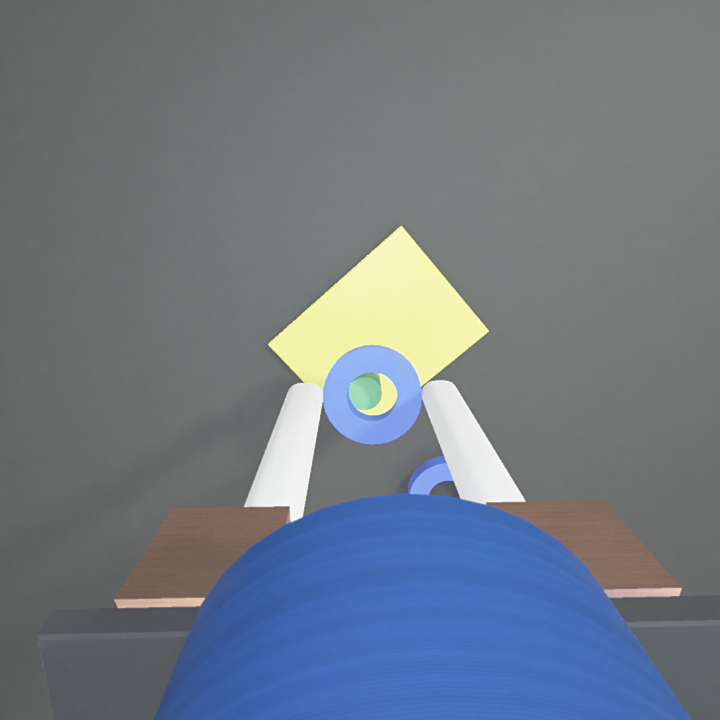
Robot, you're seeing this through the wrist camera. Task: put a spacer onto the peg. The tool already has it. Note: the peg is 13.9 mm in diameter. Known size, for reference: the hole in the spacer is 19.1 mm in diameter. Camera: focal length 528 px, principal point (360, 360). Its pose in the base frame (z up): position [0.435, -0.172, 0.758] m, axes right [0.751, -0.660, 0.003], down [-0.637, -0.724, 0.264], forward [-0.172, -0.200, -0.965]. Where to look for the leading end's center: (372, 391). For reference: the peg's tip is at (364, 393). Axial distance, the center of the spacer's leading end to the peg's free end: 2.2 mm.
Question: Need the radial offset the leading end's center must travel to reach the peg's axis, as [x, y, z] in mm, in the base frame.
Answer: [-3.6, 0.9, 0.0]
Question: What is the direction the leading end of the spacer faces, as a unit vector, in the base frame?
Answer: [0.01, -0.11, -0.99]
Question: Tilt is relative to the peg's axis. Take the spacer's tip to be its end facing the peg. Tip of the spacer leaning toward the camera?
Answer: No
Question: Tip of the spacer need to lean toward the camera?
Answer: Yes
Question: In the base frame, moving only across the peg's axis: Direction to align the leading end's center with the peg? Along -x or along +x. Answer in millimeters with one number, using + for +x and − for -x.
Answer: -3.6
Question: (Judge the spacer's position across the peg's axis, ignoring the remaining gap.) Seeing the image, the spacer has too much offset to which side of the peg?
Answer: The right
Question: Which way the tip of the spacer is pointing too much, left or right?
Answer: It points too much to the right.
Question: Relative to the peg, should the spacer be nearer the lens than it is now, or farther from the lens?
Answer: Farther
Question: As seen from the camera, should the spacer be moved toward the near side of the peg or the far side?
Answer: far
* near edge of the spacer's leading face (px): (370, 344)
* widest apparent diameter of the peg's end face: 35 px
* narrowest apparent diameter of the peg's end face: 33 px
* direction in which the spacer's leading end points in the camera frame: [0.07, -0.19, 0.98]
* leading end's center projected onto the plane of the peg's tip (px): (372, 389)
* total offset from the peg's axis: 3.7 mm
